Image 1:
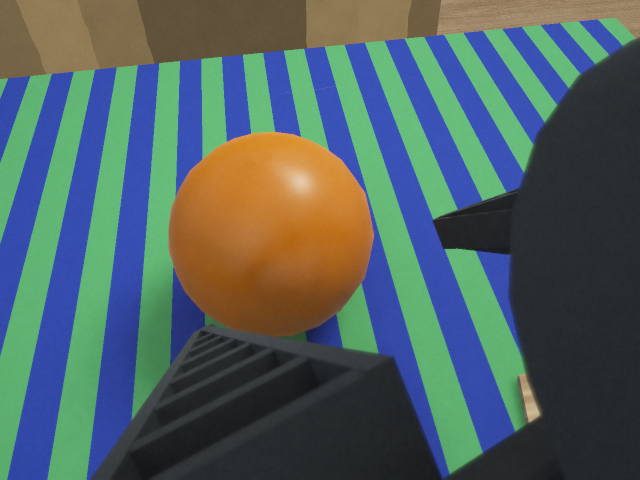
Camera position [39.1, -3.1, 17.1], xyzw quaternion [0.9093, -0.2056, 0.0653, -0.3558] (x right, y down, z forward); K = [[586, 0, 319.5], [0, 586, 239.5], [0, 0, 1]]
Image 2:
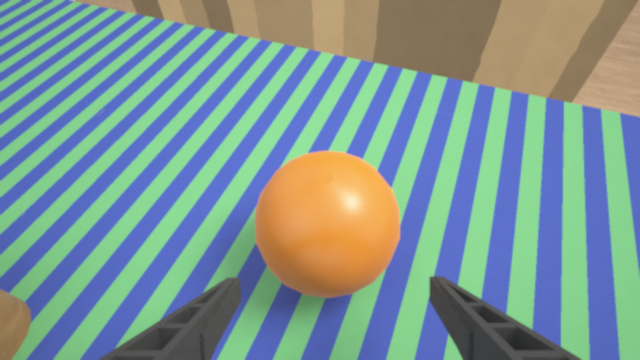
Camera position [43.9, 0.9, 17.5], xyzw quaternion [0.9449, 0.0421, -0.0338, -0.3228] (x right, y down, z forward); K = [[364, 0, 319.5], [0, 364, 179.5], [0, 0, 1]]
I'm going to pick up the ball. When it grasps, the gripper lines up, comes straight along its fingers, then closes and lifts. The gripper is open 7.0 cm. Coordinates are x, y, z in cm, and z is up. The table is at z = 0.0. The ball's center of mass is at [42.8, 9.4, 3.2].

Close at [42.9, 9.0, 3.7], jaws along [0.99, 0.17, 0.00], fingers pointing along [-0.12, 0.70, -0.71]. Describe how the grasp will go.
It's held firmly, and lifts cleanly.
